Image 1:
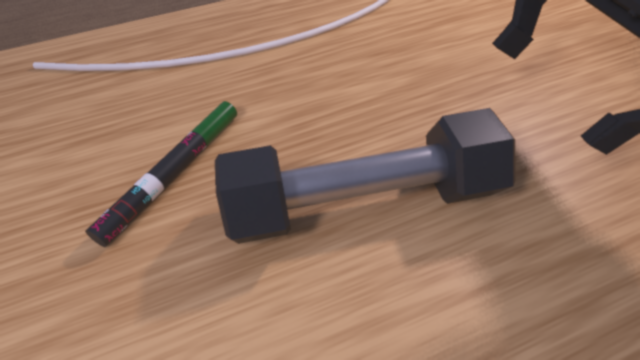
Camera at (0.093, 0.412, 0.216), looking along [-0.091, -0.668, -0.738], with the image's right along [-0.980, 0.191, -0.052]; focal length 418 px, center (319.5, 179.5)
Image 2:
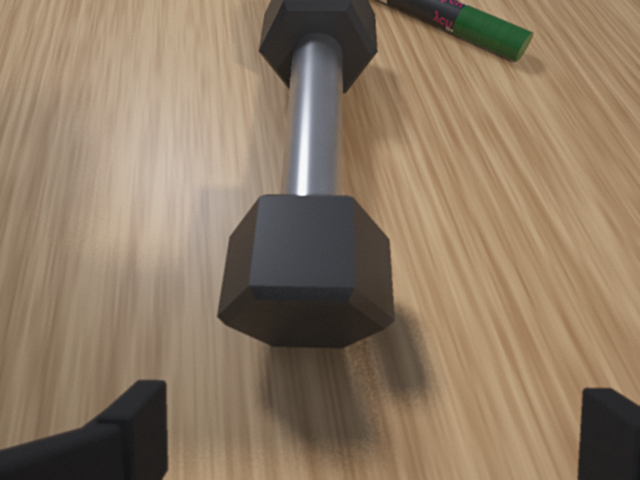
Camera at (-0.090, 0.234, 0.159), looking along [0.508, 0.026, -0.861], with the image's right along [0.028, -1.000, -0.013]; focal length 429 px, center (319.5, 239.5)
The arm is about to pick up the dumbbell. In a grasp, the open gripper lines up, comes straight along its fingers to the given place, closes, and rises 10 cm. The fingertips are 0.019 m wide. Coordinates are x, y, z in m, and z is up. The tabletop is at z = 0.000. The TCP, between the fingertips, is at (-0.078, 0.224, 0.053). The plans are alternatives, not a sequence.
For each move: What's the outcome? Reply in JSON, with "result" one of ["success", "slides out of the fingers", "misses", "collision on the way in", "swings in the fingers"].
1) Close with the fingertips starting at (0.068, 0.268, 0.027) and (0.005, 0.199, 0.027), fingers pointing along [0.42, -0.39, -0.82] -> {"result": "slides out of the fingers"}
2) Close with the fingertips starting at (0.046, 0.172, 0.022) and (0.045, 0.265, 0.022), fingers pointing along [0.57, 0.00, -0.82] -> {"result": "success"}
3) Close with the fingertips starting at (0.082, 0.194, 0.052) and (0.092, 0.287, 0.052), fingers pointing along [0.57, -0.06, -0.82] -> {"result": "misses"}
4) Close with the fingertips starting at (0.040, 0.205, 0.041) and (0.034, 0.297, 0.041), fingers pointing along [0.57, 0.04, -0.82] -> {"result": "slides out of the fingers"}
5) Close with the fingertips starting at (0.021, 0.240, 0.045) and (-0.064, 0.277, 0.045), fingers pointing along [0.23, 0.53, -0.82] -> {"result": "slides out of the fingers"}
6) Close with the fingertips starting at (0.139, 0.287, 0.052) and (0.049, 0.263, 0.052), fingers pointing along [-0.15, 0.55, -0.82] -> {"result": "misses"}
